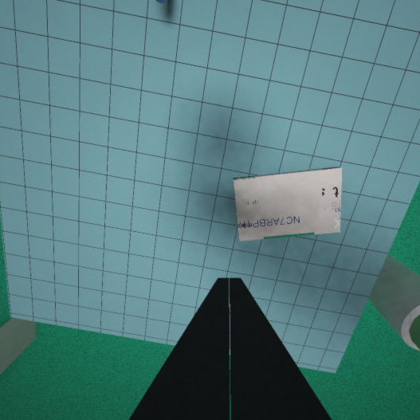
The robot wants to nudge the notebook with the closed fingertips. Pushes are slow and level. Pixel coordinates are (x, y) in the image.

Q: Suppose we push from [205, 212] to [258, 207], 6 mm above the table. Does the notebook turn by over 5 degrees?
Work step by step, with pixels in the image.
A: In the image, it goes mostly right.
The center of mass is at [286, 205].
The push's line passes through the center of mass.
Pushing right, through the center of mass, slides it with almost no turn.
Answer: No.
